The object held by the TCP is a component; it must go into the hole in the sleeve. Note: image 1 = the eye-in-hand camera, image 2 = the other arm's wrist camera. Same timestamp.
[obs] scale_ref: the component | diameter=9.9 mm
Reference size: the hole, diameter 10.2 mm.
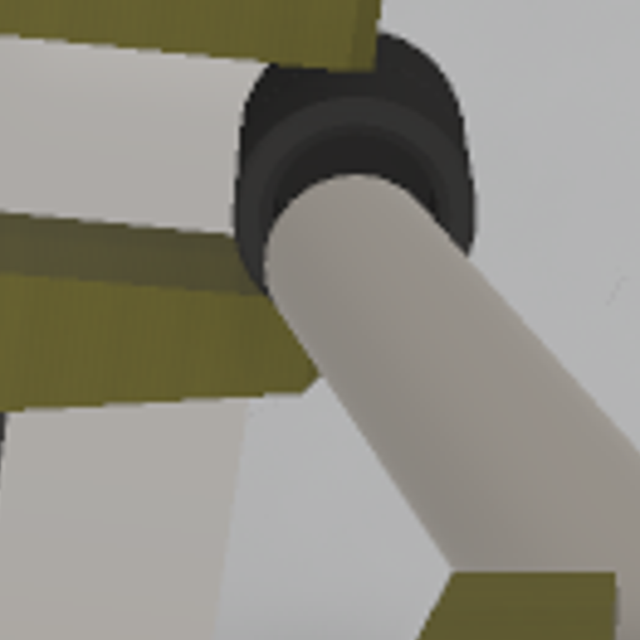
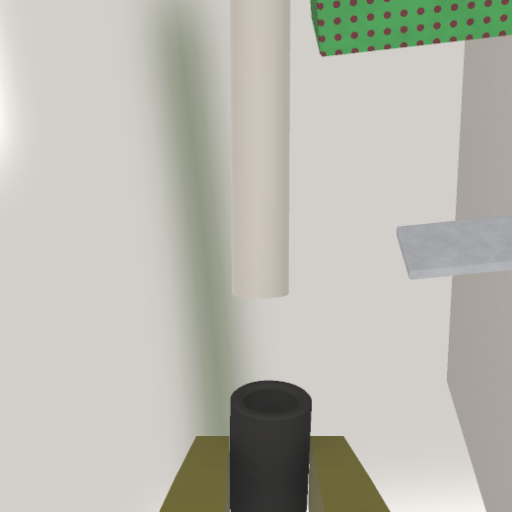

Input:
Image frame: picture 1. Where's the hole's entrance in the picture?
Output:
(355, 217)
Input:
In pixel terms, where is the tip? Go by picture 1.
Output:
(351, 260)
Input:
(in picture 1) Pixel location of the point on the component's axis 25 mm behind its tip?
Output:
(445, 381)
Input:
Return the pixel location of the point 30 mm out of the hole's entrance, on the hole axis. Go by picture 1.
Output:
(359, 345)
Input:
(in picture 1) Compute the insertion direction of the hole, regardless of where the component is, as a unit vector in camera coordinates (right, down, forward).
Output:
[-0.10, -0.15, 0.98]
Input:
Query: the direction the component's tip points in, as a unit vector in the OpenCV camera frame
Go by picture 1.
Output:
[-0.28, -0.15, 0.95]
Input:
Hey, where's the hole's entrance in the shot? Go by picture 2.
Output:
(271, 397)
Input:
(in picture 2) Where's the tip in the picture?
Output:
(260, 293)
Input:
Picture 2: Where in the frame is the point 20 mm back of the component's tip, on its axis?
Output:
(260, 177)
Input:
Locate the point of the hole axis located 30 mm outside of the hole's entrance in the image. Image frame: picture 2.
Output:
(275, 241)
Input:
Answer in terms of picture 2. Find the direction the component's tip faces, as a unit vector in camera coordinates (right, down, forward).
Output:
[0.00, 0.98, 0.18]
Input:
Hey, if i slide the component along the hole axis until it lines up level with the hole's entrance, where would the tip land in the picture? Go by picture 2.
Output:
(258, 399)
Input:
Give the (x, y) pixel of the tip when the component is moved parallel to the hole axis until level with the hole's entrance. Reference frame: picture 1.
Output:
(349, 178)
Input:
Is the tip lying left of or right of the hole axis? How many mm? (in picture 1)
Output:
0.3 mm left
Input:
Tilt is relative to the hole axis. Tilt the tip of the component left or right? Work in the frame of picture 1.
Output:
Right
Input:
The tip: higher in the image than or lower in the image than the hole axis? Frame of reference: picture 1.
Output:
higher
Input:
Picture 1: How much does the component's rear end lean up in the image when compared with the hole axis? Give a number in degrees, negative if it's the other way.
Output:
-1
